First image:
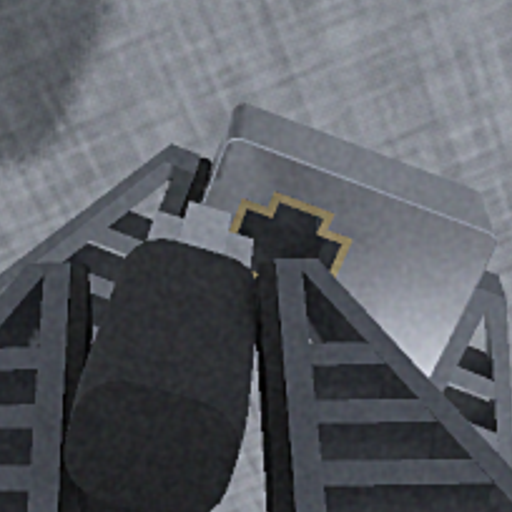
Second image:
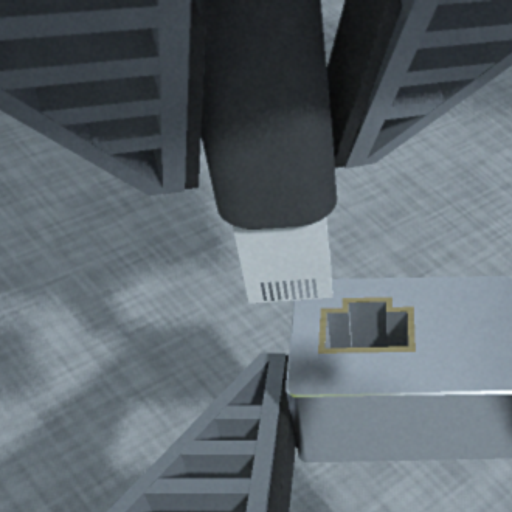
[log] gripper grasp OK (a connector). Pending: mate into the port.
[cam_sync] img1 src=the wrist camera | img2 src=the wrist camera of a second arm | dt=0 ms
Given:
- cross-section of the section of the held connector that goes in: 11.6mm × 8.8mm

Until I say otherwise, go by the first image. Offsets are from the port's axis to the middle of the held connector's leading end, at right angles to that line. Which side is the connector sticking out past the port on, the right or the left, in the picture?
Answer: left
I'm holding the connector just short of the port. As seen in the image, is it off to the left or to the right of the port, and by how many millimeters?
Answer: To the left, 10.2 mm
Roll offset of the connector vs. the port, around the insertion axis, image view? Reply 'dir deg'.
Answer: ccw 4
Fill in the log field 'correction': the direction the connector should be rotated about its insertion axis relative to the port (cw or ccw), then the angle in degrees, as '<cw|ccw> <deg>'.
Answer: cw 4
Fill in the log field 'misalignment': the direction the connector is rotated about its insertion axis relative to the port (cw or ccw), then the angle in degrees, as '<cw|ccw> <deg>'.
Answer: ccw 4
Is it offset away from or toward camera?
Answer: Toward
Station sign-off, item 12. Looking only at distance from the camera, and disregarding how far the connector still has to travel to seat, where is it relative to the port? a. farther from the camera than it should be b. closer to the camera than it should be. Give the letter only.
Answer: b
